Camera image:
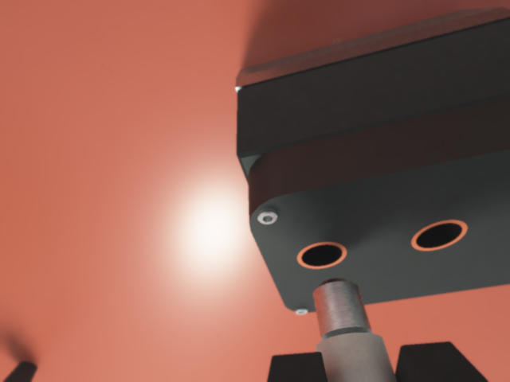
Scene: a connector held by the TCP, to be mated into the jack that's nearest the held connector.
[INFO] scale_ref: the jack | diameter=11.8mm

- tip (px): (334, 285)
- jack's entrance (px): (321, 255)
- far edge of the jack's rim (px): (324, 265)
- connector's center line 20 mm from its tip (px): (356, 375)
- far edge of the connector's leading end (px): (335, 292)
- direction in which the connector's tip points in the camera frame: [-0.05, -0.71, 0.70]
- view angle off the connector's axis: 65 deg
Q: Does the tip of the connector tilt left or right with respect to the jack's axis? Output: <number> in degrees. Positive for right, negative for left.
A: 0
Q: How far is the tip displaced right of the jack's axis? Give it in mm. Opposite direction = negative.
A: 1.4
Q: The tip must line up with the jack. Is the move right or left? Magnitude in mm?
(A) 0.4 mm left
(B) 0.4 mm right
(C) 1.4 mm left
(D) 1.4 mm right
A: C
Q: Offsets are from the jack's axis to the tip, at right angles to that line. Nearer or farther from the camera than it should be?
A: nearer
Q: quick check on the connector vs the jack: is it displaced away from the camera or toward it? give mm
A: toward the camera, 1.2 mm
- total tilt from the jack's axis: 0 deg
